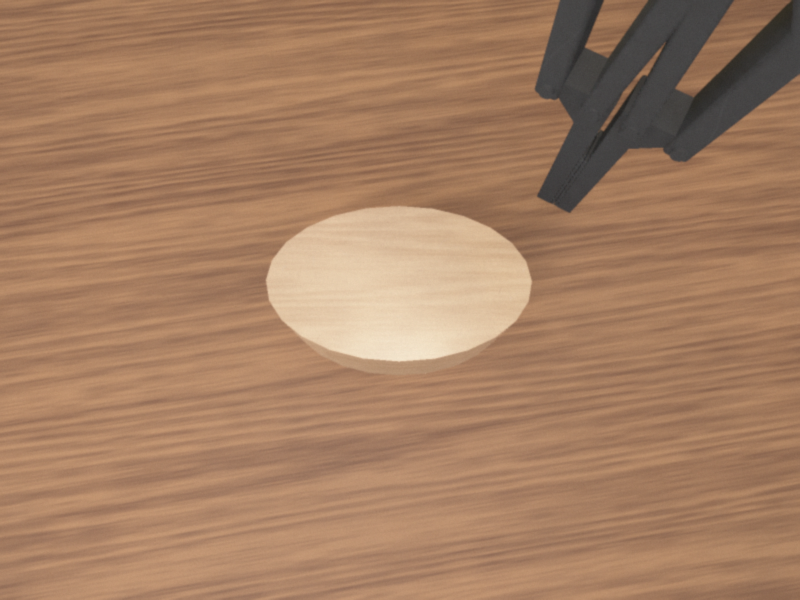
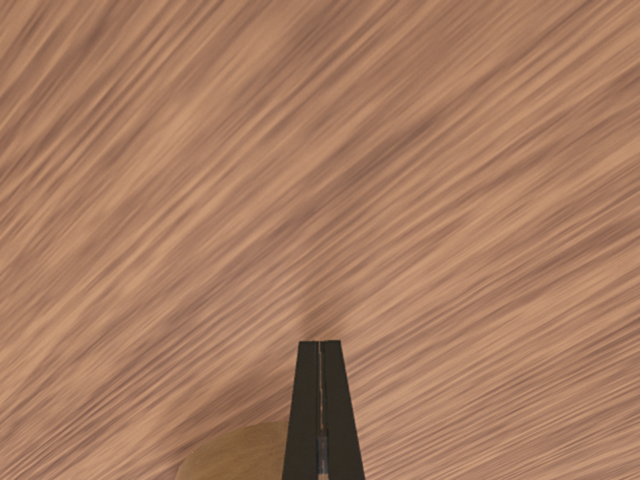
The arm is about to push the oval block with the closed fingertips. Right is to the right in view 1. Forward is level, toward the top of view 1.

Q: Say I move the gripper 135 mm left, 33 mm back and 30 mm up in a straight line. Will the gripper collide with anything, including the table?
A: Yes
